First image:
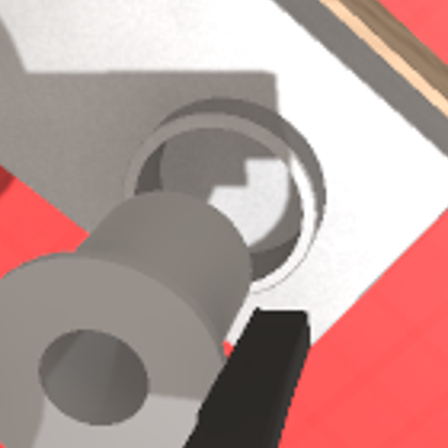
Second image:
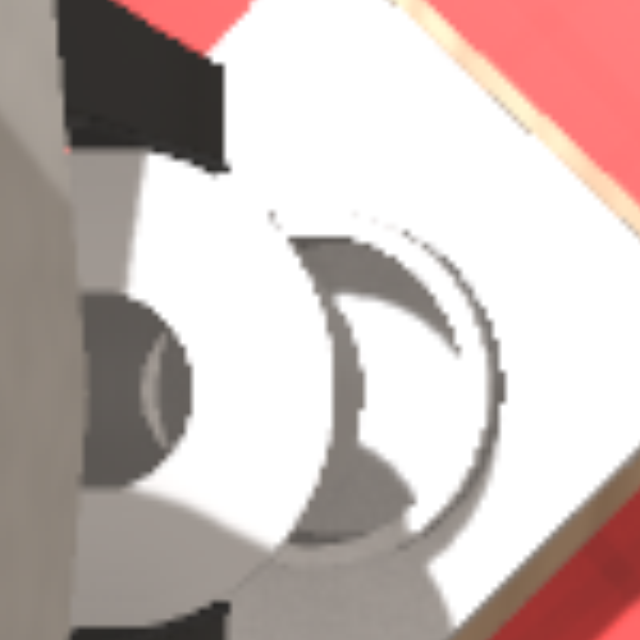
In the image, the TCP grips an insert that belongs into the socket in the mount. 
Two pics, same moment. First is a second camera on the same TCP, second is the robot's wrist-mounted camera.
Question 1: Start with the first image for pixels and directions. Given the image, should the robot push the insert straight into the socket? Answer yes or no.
Yes. It's lined up and straight, so slide it straight in.
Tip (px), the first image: [173, 265]
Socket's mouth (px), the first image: [219, 209]
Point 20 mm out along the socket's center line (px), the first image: [186, 257]
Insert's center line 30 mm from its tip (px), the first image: [100, 369]
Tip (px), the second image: [220, 390]
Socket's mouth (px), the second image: [308, 389]
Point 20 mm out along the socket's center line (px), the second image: [257, 389]
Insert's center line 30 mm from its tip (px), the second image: [106, 390]
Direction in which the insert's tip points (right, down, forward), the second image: [0.25, -0.08, 0.96]
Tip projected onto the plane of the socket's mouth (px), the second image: [292, 390]
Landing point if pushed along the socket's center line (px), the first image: [218, 200]
